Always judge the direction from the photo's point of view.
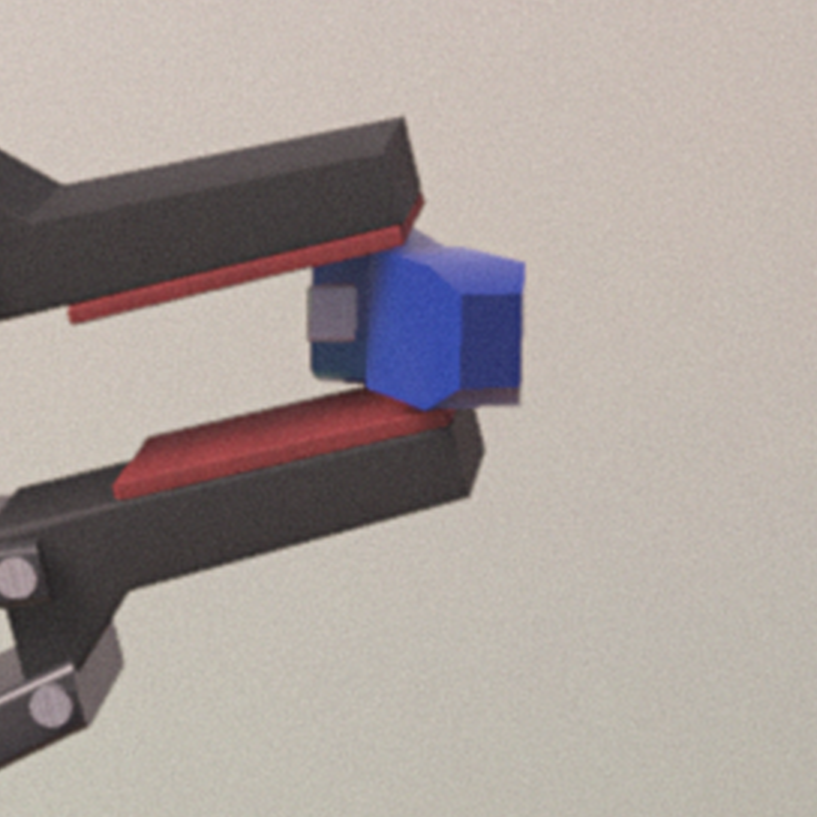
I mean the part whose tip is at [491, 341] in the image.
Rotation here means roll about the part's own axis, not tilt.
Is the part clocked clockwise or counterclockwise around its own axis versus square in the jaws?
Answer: clockwise
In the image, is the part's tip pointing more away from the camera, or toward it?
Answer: toward
